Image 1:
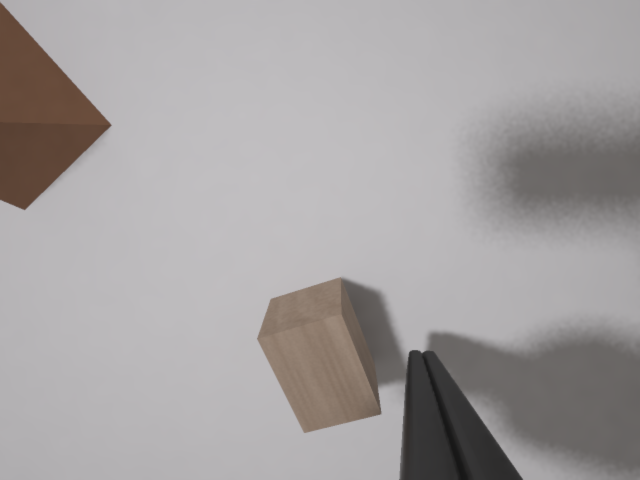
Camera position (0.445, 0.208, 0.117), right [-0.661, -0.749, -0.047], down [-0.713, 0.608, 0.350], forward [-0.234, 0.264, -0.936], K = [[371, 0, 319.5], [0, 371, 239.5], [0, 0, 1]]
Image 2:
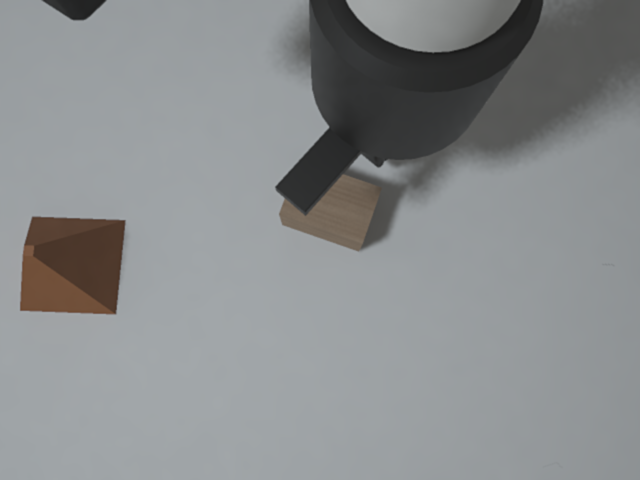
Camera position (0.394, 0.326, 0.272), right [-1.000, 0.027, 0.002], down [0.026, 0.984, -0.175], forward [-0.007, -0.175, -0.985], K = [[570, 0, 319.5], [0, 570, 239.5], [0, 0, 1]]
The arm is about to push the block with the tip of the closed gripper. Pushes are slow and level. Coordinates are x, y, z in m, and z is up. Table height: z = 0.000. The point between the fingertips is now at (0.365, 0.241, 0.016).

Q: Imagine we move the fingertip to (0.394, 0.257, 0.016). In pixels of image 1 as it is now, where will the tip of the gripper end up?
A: (325, 333)

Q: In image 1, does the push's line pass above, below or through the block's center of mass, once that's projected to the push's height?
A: Above it

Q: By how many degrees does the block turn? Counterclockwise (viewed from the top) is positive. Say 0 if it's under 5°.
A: 20

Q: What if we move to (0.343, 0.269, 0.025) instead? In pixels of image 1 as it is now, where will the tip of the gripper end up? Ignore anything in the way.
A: (397, 465)

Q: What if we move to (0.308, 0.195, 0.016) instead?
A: (635, 400)

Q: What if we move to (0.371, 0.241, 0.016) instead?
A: (408, 352)
